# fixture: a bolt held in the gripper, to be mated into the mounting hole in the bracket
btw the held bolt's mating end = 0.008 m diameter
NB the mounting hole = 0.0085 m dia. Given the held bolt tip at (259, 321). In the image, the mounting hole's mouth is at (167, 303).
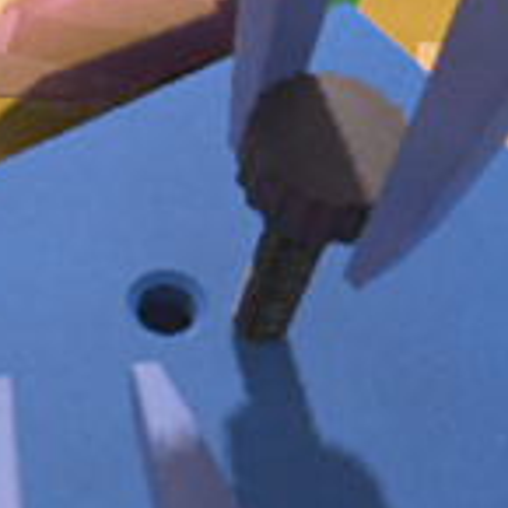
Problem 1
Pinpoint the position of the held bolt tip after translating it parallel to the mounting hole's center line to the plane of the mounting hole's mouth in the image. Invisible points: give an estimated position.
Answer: (257, 329)
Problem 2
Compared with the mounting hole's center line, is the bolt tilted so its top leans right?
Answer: yes
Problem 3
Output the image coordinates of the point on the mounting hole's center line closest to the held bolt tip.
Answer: (169, 296)
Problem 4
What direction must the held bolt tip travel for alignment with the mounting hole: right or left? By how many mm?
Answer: left, 13 mm
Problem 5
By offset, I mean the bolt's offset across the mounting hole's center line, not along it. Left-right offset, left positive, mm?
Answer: -13 mm
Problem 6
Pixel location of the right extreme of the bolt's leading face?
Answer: (286, 329)
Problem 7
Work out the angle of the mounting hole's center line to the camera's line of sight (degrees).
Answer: 34°
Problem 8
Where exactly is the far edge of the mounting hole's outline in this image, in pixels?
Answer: (174, 279)
